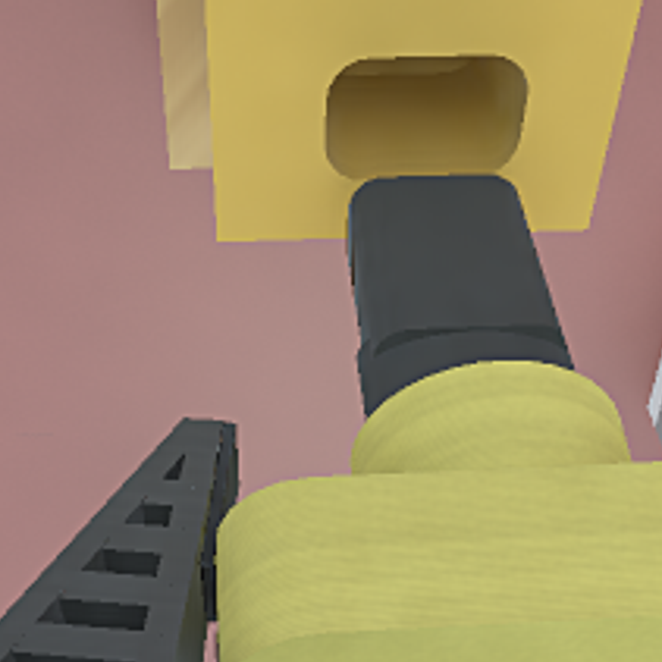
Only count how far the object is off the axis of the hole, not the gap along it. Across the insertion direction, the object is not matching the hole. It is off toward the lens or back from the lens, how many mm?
Back from the lens, 10.6 mm.
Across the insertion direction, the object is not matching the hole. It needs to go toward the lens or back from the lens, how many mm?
Toward the lens, 10.6 mm.
